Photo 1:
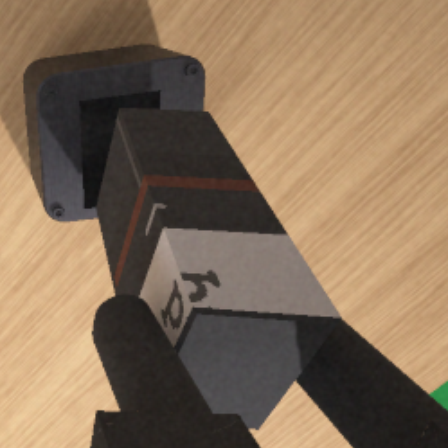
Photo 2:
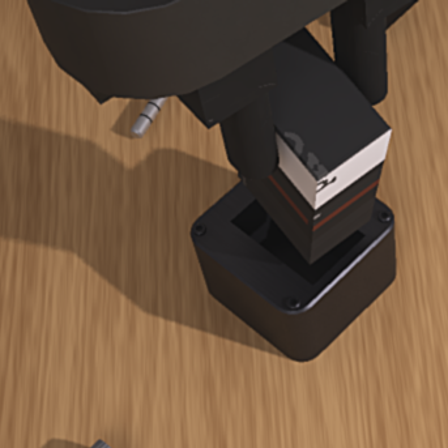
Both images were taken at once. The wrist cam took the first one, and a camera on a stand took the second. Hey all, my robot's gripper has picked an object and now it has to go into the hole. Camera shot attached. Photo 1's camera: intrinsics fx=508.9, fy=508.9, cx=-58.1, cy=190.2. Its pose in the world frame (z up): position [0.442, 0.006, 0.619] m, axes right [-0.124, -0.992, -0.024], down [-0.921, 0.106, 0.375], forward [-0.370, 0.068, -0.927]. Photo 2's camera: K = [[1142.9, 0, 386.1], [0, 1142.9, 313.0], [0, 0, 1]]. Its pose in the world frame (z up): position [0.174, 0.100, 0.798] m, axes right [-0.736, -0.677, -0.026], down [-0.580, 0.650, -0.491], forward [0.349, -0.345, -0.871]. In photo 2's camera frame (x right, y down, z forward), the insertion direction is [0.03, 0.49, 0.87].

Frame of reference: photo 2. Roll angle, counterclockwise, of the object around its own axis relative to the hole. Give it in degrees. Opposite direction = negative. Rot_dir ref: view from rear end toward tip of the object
-9

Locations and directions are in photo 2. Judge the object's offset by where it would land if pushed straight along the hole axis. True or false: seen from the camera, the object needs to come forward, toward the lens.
True

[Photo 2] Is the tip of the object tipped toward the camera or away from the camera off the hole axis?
Away

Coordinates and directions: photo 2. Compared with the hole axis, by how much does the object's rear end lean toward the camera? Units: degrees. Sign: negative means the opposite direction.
16

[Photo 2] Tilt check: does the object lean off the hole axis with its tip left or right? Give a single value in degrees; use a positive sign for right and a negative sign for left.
-4

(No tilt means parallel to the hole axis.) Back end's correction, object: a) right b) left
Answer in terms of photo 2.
b

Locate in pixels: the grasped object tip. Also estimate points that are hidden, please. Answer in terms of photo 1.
[147, 162]

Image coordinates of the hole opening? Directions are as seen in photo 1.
[120, 152]

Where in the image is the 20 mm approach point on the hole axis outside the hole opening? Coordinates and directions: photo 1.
[137, 169]

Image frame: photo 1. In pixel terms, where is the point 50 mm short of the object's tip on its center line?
[185, 261]

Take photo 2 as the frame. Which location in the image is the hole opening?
[297, 228]

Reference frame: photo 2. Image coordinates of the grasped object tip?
[304, 199]

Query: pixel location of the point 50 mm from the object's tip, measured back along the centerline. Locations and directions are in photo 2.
[307, 147]

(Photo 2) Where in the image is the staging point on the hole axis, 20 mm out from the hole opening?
[292, 198]

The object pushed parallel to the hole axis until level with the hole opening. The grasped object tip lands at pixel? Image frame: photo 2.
[307, 219]

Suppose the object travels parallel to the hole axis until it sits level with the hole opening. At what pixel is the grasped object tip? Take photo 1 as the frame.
[134, 150]
